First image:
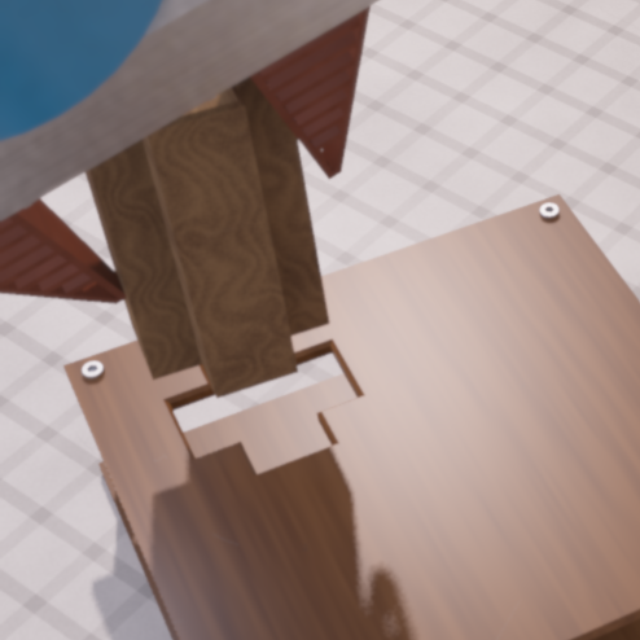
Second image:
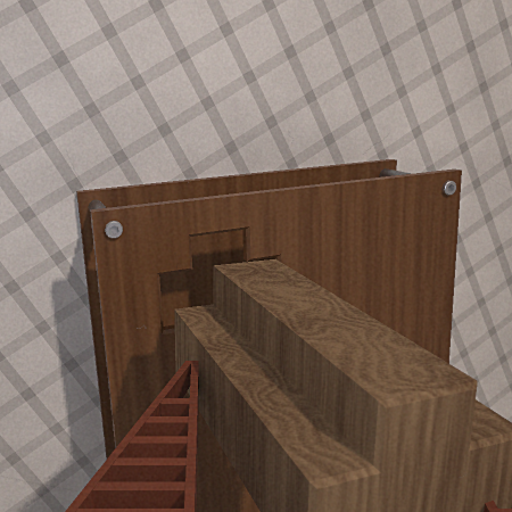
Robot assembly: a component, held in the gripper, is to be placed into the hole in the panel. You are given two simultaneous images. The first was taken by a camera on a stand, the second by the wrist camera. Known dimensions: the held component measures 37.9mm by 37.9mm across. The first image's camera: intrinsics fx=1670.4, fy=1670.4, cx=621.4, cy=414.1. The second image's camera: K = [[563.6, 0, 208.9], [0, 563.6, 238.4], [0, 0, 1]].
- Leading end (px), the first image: (231, 326)
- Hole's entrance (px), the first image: (264, 397)
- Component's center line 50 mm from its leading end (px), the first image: (187, 143)
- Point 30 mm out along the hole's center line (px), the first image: (242, 303)
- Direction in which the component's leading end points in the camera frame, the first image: [-0.01, 0.65, 0.76]
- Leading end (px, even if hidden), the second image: (243, 329)
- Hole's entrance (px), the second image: (222, 293)
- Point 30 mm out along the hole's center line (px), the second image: (262, 330)
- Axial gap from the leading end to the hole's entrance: 25.5 mm
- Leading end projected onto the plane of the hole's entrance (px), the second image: (211, 298)
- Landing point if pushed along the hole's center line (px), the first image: (250, 406)

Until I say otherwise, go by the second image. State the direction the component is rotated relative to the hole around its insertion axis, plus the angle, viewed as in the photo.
clockwise, 3°

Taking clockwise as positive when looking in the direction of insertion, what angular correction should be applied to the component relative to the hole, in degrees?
-3°

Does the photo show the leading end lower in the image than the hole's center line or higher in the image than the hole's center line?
Lower

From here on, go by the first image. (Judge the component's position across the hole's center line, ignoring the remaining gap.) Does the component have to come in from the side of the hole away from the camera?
No

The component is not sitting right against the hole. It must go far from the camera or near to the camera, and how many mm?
Far from the camera, by 1.6 mm.

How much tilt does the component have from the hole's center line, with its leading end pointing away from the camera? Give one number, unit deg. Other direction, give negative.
0

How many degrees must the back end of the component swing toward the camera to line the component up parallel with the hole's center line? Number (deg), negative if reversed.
0
